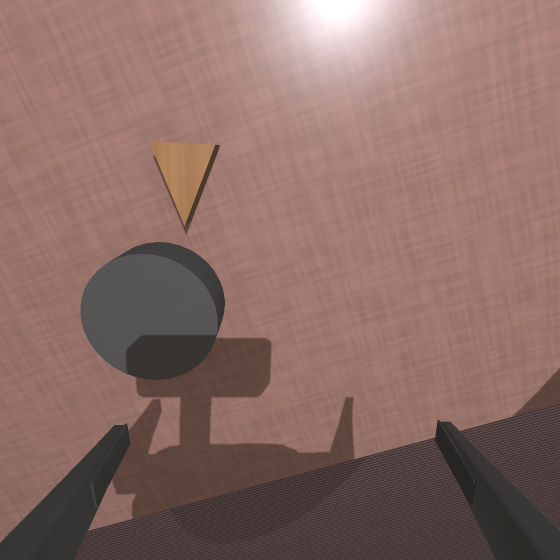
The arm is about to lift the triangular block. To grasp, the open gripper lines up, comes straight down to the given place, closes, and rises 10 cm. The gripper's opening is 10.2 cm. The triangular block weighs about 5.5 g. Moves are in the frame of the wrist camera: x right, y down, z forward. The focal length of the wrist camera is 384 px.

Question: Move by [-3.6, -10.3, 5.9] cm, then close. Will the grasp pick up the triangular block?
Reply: Yes.

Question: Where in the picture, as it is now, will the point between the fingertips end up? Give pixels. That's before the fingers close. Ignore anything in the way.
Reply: [207, 171]

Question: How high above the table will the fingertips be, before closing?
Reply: 0.8 cm

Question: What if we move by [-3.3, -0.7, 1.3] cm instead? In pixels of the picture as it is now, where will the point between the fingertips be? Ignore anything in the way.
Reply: [191, 398]

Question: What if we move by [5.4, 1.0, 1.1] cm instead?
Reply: [431, 447]

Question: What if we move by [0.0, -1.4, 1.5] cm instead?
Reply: [282, 377]

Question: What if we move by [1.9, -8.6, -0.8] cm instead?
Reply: [342, 164]
